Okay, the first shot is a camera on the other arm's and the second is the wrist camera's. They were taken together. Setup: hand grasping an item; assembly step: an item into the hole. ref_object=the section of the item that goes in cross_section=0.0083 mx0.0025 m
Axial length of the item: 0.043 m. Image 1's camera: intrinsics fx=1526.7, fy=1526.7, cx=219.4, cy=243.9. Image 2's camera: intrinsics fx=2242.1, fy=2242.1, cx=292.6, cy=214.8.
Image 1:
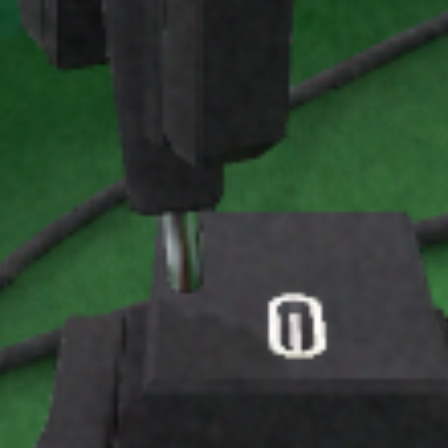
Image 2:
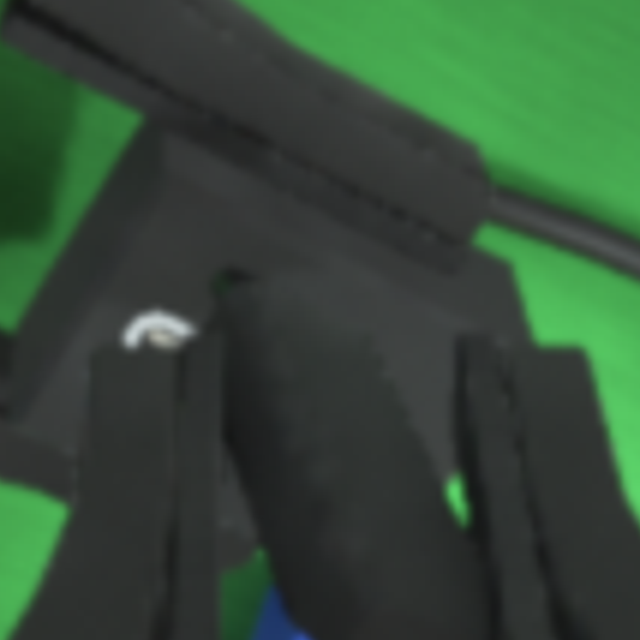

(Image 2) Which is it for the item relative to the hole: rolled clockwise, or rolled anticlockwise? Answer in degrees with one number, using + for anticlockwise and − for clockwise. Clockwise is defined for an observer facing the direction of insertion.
-1
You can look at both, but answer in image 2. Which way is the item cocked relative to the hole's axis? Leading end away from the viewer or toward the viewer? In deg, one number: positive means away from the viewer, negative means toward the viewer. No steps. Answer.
2
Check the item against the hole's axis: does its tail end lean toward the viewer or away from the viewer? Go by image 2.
Toward
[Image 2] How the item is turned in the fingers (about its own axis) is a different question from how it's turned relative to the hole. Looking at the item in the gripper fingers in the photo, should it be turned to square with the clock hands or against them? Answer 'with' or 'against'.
against
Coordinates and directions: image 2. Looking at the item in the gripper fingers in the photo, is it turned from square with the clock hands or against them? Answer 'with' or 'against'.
with
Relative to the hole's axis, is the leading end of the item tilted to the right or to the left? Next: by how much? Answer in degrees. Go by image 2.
8 deg left
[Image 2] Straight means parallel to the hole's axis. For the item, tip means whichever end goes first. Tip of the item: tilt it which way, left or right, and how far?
8° to the right
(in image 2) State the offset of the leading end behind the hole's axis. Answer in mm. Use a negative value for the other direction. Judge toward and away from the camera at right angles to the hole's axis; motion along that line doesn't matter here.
-6.8
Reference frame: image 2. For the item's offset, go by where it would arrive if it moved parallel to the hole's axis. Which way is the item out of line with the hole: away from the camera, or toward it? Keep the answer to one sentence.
It is out of line toward the camera.
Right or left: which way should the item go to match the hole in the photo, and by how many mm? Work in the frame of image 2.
Left, 5.3 mm
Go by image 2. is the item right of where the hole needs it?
yes
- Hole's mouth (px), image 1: (296, 325)
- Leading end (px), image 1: (188, 274)
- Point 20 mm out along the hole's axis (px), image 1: (301, 91)
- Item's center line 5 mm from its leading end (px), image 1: (181, 215)
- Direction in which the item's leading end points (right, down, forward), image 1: [0.10, 0.93, 0.35]
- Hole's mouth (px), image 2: (191, 358)
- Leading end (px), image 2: (263, 299)
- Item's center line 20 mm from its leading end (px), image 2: (323, 442)
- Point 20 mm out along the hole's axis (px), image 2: (196, 515)
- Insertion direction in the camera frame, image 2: [-0.06, -0.44, 0.89]
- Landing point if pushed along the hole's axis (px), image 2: (260, 270)
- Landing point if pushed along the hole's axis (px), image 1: (189, 321)
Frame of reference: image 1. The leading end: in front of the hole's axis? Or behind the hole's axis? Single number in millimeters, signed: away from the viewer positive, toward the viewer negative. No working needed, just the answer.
0.6
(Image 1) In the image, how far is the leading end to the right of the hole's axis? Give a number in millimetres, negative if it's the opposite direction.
-8.6
